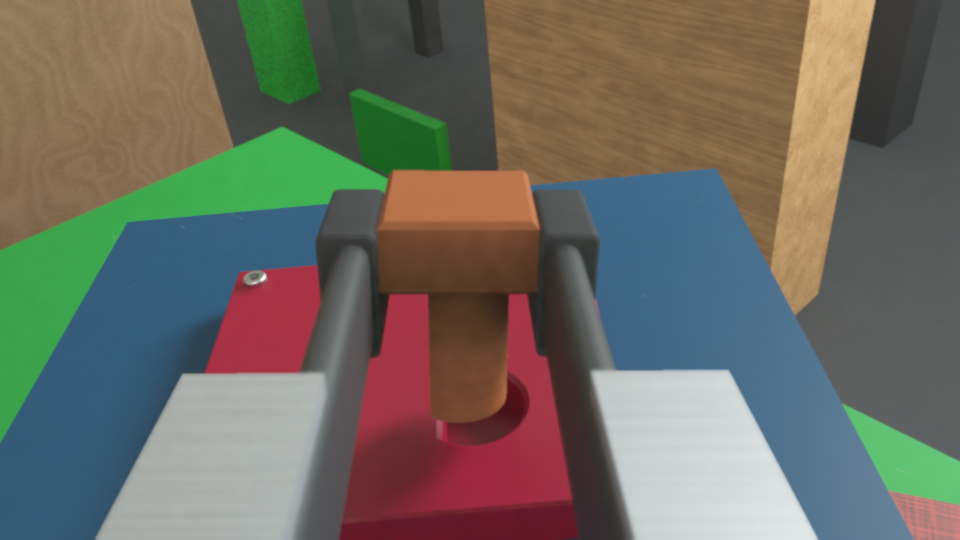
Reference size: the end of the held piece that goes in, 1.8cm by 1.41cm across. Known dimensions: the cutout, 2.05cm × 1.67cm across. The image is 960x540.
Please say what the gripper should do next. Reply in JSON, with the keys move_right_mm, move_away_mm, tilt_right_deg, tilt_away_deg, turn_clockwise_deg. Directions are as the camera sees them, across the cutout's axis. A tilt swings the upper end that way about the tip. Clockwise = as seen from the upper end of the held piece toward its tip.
{"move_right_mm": 2.6, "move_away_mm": 5.1, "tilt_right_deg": -7, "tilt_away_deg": -9, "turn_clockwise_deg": 0}

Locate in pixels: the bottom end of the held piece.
x=458, y=393

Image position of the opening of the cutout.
x=473, y=403

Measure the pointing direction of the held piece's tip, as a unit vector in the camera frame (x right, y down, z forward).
[-0.01, 0.89, 0.45]

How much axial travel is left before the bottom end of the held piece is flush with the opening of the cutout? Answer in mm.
8.2 mm

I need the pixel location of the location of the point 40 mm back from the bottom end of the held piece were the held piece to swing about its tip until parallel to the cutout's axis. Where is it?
x=433, y=215

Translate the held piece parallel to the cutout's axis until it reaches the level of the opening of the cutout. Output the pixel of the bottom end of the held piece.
x=463, y=423
